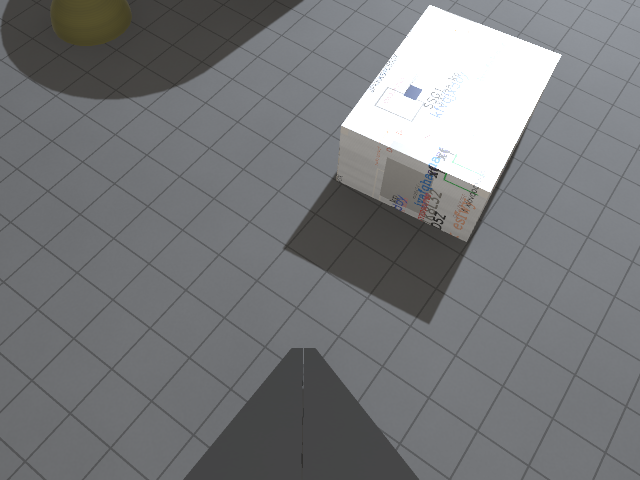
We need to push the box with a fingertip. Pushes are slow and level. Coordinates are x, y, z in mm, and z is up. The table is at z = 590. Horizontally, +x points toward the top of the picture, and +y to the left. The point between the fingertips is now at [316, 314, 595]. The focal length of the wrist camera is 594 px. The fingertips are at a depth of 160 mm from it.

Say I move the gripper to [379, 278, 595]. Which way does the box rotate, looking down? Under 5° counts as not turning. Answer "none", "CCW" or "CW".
none

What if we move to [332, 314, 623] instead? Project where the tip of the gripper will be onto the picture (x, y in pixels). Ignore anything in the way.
[304, 266]

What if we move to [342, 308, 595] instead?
[325, 280]

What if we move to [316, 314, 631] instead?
[304, 309]
